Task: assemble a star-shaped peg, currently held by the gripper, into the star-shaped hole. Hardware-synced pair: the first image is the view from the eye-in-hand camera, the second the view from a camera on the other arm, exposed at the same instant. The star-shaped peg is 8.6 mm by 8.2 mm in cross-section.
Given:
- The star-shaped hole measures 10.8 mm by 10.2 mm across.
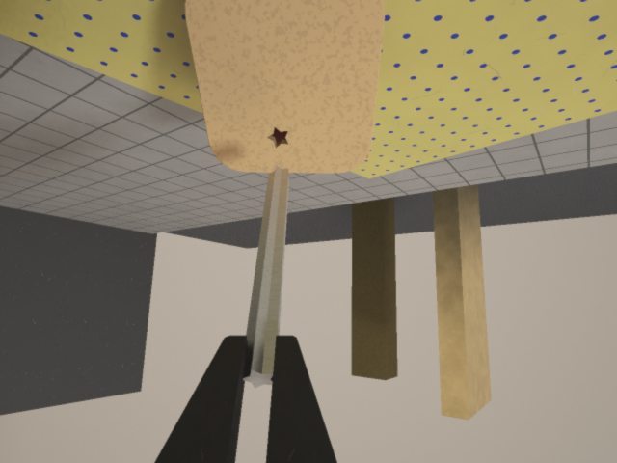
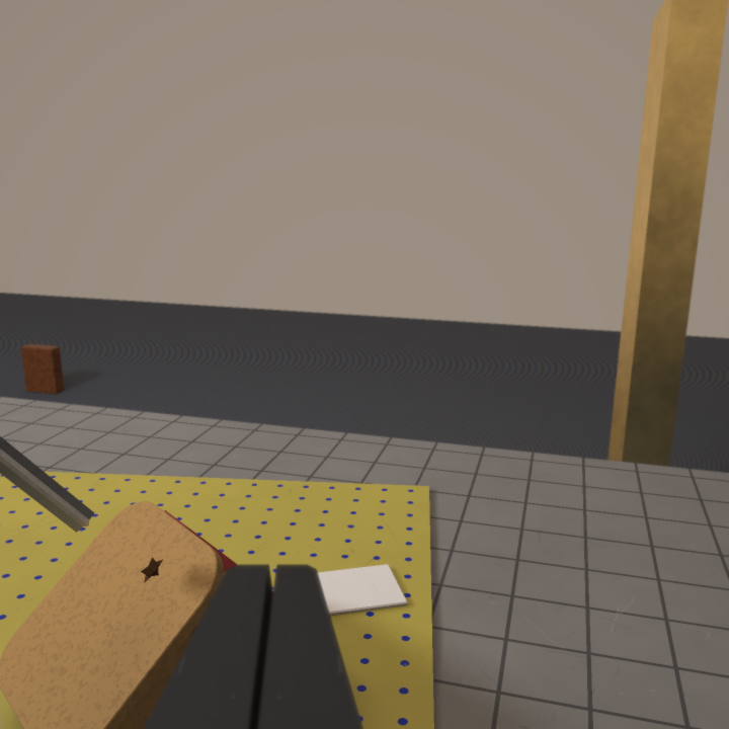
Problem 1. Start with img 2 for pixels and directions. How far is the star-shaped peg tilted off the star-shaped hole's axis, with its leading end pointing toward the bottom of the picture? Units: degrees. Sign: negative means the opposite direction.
2

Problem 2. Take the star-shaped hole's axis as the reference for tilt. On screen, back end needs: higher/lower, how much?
Lower, 2°

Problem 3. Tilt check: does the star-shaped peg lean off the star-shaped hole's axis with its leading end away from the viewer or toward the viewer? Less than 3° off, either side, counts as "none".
none

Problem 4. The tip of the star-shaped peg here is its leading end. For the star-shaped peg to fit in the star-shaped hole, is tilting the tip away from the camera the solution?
Yes

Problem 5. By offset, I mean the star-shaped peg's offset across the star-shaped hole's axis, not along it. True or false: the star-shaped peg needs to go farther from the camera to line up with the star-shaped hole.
False

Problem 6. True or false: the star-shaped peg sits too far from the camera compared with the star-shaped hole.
True
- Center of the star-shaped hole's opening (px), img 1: [278, 137]
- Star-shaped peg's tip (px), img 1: [280, 173]
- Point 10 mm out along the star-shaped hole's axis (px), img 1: [276, 147]
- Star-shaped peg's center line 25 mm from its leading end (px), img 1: [276, 213]
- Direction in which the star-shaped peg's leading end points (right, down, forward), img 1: [0.00, -0.66, 0.75]
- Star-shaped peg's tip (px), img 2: [84, 521]
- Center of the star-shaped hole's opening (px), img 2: [151, 569]
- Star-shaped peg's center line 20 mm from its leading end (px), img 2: [42, 488]
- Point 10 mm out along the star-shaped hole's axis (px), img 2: [133, 556]
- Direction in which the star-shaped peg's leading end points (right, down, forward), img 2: [0.48, 0.67, 0.57]
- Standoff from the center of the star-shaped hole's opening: 33.1 mm
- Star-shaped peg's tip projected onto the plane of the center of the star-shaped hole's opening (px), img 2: [146, 565]
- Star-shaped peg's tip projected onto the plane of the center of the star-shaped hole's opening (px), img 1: [286, 136]
